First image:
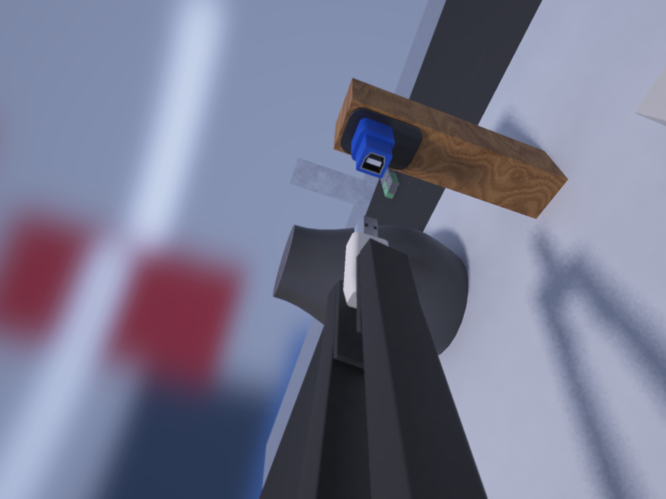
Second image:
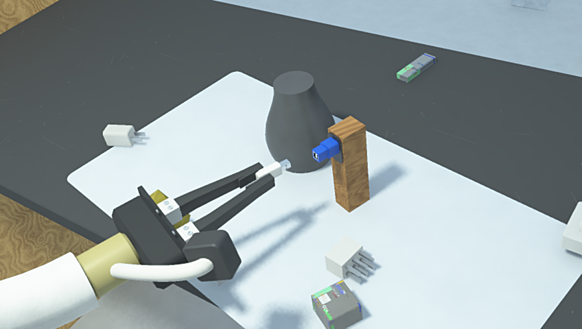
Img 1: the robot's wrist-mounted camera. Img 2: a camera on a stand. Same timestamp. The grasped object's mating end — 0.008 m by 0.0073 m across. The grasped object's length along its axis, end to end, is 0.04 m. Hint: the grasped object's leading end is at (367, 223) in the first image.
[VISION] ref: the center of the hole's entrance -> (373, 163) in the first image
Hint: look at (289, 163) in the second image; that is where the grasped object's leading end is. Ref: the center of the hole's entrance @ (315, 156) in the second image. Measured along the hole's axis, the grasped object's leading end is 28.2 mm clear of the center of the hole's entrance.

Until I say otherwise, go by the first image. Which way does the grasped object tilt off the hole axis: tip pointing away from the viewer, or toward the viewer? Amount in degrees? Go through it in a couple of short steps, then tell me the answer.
If it were straight, the grasped object would be seen about 35° from end-on
It's seen about 39° from end-on
Its rear end leans 39 - 35 = 4° away from the viewer, so its tip points toward the viewer
So: 4 degrees toward

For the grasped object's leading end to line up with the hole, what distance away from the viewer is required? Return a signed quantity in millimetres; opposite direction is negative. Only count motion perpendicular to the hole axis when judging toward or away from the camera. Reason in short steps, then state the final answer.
The first image: tip at (367, 223), hole at (373, 163)
The second image: tip at (289, 163), hole at (315, 156)
Let g be the gap along the axis, d the offset away from the first image's camera, and s the offset to the right in the first image
s ≈ -4.3 mm
In the first image it looks 23.1 mm out along the axis: 0.45 g + 0.89 d + 0.02 s = 23.1
In the second image it looks 29.6 mm out along the axis: 0.91 g + 0.39 d + 0.14 s = 29.6
Solving: g = 28.1 mm, d = 11.8 mm
So: -11.8
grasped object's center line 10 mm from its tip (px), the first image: (367, 240)
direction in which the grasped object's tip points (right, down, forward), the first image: [0.07, -0.68, 0.73]
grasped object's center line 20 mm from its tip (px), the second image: (273, 170)
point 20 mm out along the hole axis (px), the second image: (301, 164)
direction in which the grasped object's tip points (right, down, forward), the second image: [0.85, -0.42, 0.33]
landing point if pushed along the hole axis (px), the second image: (309, 151)
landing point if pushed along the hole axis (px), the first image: (365, 187)

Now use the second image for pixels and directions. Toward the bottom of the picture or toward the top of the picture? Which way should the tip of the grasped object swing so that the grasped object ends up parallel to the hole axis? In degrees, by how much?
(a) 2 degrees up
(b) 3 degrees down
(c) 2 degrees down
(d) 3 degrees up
d

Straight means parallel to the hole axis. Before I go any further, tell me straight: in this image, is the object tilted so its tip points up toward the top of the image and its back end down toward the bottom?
No
